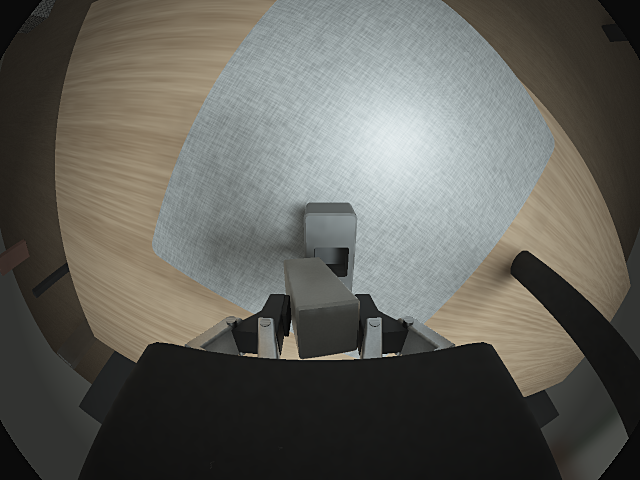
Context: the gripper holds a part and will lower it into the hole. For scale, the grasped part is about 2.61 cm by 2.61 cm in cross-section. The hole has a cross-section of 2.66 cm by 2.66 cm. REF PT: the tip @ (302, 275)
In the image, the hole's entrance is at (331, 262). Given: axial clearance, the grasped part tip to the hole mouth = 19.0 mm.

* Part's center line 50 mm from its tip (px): (316, 305)
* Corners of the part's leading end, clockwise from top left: (285, 260), (318, 258), (319, 289), (287, 292)
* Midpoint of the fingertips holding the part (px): (319, 306)
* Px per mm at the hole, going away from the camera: 1.1
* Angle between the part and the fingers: 19°
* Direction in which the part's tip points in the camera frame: [-0.21, -0.16, 0.96]
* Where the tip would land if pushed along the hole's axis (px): (304, 262)
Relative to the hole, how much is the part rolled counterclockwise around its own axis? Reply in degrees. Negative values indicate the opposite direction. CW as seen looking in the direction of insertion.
0
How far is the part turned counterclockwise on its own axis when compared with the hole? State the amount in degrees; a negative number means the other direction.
0
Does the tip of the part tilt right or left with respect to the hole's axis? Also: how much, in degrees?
Left, 12°
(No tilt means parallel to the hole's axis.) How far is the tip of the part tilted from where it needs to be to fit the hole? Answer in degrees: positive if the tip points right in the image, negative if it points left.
-12°
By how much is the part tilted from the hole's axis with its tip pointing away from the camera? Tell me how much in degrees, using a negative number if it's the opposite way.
15
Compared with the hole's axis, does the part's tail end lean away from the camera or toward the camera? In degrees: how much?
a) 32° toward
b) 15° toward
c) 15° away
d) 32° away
b
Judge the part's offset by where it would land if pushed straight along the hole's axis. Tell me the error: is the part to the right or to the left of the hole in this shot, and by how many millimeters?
To the left, 21 millimeters
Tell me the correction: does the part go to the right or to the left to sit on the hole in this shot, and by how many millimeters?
To the right, 21 millimeters
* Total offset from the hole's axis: 21 mm
